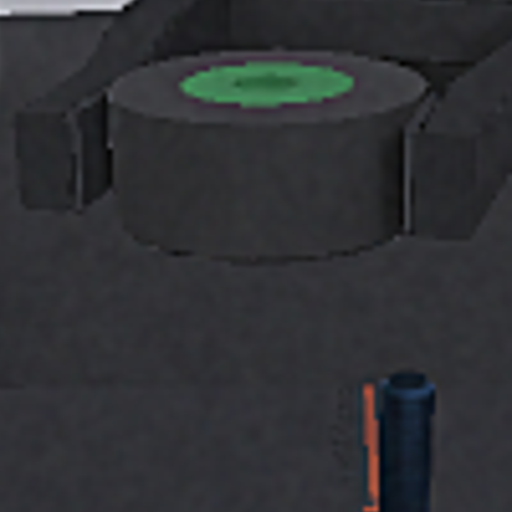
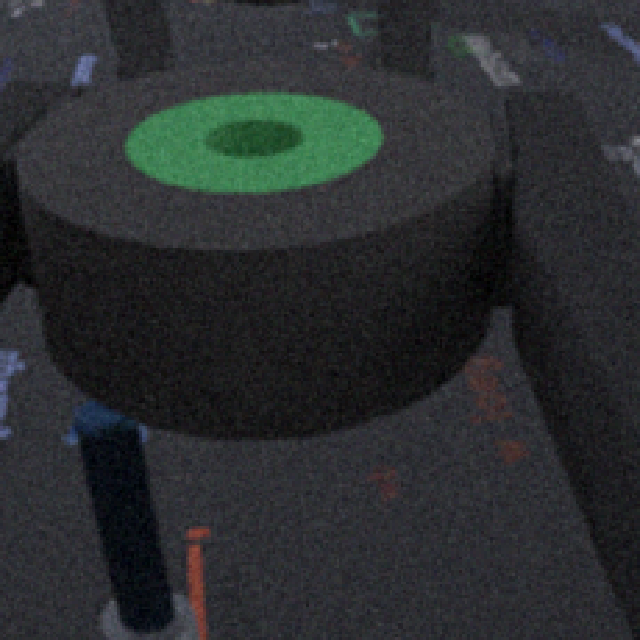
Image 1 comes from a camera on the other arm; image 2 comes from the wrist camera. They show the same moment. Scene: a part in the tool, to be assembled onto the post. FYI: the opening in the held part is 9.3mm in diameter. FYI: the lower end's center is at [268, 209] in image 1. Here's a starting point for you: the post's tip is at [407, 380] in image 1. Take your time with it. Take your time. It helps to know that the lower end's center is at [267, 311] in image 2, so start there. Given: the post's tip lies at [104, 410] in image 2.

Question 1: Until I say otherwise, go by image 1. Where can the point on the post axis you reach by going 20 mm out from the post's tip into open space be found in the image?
[411, 248]

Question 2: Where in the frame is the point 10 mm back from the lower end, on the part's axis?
[267, 142]

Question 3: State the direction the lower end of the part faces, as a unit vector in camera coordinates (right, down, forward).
[-0.02, 0.89, 0.45]

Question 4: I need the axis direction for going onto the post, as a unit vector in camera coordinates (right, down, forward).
[-0.02, 0.89, 0.45]

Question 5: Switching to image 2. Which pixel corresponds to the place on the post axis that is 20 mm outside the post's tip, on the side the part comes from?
[80, 264]

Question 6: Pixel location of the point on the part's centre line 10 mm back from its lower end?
[259, 222]

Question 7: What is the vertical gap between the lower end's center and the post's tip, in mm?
20.8 mm

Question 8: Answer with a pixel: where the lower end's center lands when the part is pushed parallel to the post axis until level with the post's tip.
[282, 471]

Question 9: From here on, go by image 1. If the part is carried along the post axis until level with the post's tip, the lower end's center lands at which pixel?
[271, 340]

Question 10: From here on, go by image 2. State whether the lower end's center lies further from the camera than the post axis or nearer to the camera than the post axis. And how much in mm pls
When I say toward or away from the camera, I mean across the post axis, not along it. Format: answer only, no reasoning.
Nearer, 15.0 mm

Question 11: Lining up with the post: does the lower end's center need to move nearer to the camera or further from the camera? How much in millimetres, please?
Further, 15.0 mm

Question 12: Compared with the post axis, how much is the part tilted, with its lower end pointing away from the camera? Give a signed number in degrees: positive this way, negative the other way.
0

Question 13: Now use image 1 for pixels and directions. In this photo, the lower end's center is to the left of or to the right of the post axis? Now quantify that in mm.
Left, 19.9 mm

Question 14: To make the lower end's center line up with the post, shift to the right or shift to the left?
Right
